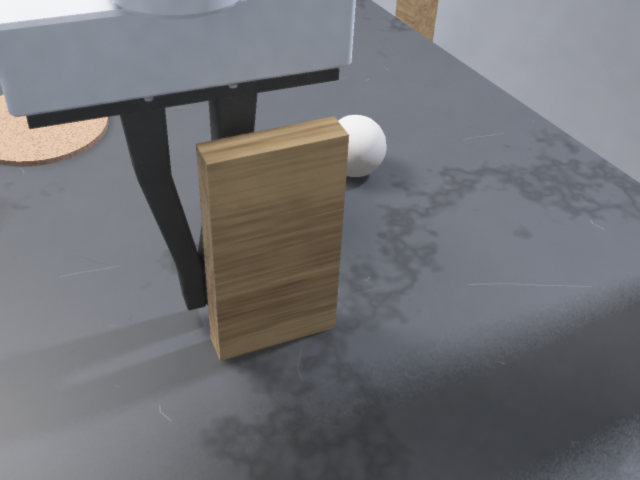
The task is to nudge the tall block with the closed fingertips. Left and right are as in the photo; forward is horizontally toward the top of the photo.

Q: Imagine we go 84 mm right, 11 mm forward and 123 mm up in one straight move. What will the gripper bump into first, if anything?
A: The tall block
